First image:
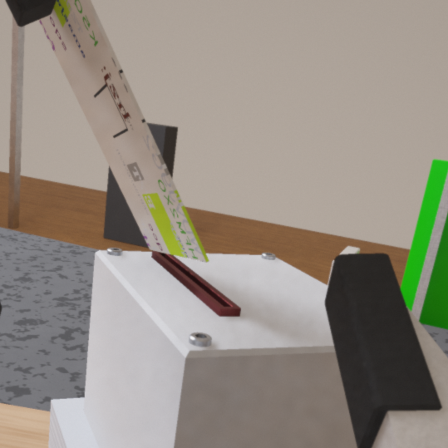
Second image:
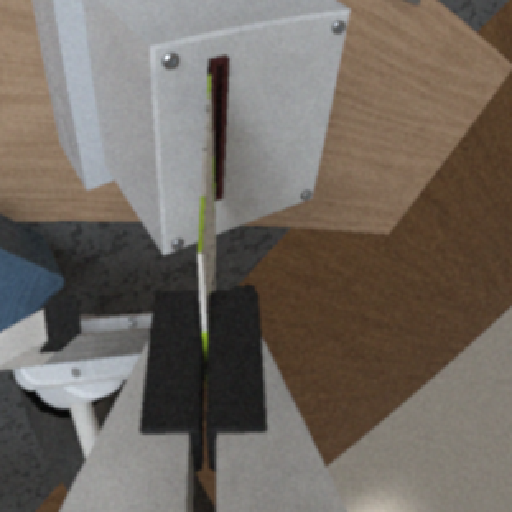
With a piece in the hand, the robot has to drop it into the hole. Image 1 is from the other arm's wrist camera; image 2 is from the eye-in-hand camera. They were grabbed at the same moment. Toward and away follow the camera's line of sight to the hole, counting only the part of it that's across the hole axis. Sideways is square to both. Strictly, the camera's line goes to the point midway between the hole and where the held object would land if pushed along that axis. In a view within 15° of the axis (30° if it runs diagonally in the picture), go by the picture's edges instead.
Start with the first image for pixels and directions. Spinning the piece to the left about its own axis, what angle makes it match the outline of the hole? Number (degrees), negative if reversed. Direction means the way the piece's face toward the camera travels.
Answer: 0
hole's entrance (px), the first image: (190, 275)
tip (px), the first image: (175, 255)
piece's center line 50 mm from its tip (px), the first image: (98, 91)
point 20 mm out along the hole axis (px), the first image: (199, 210)
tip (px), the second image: (212, 153)
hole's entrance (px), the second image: (218, 137)
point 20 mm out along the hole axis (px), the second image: (250, 172)
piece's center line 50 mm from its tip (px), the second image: (209, 249)
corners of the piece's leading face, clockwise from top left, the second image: (208, 78), (211, 78), (215, 219), (212, 219)
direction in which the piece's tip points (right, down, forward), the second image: [-0.01, -0.74, 0.67]
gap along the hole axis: 6.4 mm
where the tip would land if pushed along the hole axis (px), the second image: (202, 142)
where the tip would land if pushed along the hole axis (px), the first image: (173, 275)
